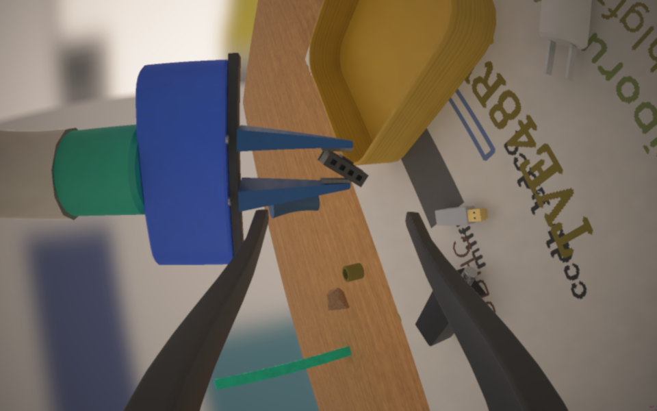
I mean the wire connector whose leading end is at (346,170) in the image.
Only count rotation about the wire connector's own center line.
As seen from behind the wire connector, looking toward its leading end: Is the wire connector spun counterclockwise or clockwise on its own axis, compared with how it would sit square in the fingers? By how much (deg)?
counterclockwise, 30°

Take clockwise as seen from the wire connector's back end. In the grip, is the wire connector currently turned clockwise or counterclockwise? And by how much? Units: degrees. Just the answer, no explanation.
counterclockwise, 30°

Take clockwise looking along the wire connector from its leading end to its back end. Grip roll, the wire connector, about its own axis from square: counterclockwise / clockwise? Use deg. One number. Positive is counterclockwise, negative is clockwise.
-30
